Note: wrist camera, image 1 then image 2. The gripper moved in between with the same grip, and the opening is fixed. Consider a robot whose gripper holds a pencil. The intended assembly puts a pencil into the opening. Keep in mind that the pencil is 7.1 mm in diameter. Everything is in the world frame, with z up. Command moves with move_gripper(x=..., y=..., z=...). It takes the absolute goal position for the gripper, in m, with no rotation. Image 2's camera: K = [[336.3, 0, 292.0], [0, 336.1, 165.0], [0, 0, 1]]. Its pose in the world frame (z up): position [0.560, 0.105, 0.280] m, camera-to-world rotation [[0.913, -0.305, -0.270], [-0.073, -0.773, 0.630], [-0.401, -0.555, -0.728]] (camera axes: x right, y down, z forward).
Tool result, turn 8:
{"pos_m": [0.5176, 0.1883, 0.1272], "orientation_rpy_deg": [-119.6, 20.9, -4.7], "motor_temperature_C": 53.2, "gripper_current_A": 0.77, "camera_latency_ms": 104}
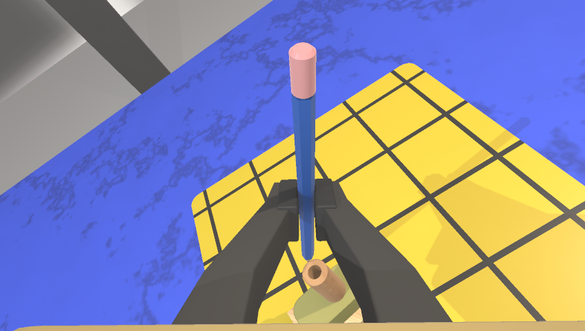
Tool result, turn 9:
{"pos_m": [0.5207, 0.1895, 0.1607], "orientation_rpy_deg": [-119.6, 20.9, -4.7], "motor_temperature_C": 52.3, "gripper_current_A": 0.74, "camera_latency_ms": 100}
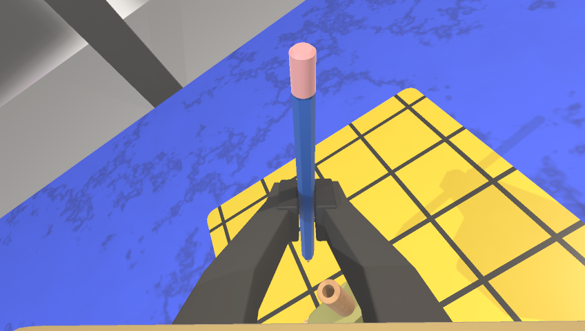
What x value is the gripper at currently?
0.5207
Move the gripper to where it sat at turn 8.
move_gripper(x=0.5176, y=0.1883, z=0.1272)
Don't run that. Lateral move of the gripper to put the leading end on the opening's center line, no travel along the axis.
move_gripper(x=0.5205, y=0.1818, z=0.1607)
